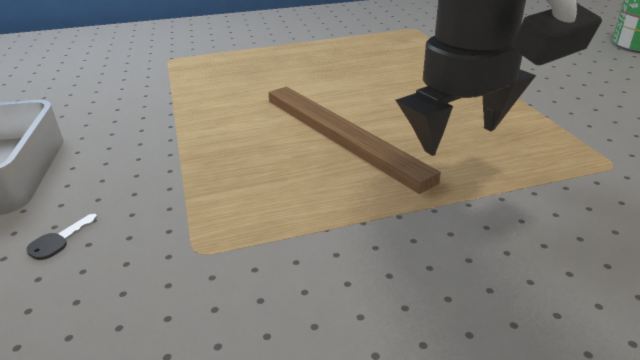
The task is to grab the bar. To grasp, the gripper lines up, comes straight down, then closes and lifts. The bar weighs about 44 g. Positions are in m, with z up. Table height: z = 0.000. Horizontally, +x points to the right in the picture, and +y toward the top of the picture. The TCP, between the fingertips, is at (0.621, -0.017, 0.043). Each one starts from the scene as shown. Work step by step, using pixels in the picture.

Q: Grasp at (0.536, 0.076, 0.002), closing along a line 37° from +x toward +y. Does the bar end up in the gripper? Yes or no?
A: Open fingertips: (326, 142) and (374, 123)
Their height above the table: 0.002 m
Way in: clear.
The fingers overlap it by 0.010 m from their tips.
Width at the pads: 0.024 m
Once gripped, the pads press on it head-on.
Weight: about 44 g
Center of mass: (342, 131), 0.002 m horizontally from the middle of where it's gripped
The pads can hold that.
Answer: Yes

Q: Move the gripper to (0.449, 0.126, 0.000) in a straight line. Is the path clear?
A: Path of the gripper's tip: (460, 141) to (270, 114)
Height above the table: 0.043 m to 0.000 m
After 0.185 m, a finger hits the bar at (325, 108).
Answer: No
